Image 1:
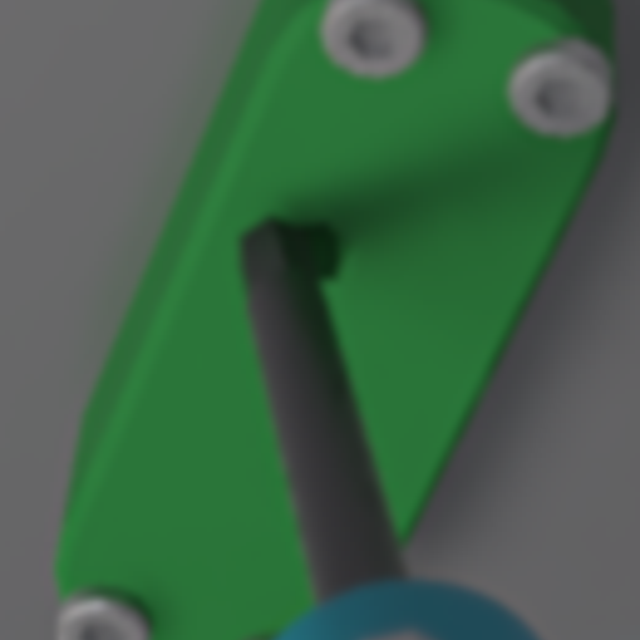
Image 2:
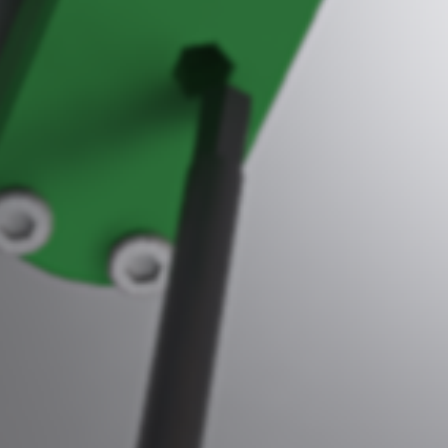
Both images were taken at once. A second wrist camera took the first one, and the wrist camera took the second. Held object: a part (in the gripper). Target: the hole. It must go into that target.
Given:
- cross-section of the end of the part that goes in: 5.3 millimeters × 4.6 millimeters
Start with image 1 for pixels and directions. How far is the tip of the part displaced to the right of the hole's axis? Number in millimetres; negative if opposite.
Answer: -2.6

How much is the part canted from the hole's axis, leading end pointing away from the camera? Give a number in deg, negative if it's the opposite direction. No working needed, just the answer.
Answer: +19

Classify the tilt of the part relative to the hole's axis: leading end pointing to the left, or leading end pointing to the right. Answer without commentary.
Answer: Left

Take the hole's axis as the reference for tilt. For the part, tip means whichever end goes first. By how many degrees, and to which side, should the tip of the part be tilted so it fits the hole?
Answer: 8° to the right

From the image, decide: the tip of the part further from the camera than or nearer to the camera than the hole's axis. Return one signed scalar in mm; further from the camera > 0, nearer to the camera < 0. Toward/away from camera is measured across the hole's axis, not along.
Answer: -2.0

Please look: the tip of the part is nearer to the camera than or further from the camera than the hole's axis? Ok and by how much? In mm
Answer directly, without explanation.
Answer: 2.0 mm nearer

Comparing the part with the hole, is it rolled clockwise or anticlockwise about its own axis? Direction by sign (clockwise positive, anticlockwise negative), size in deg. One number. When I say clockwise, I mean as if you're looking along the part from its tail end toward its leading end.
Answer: -21

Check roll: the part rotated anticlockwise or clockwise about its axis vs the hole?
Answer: Anticlockwise
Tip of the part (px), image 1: [272, 249]
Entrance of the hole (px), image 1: [309, 256]
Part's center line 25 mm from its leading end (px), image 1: [312, 401]
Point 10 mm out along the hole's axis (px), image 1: [299, 354]
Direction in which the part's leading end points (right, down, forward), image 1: [-0.18, -0.20, 0.96]
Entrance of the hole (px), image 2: [202, 70]
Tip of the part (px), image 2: [227, 101]
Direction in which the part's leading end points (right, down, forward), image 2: [0.18, -0.71, 0.68]
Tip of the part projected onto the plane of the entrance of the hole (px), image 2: [225, 92]
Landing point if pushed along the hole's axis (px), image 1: [274, 230]
